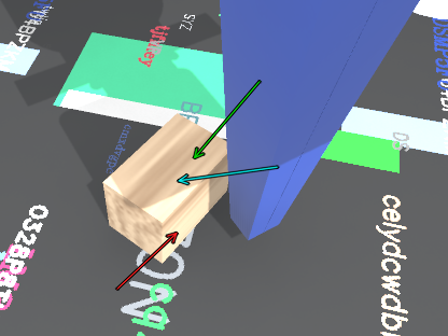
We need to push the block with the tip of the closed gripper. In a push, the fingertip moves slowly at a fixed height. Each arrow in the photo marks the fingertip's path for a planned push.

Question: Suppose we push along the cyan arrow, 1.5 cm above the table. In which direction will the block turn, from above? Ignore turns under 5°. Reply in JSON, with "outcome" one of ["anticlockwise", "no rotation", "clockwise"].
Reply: {"outcome": "anticlockwise"}
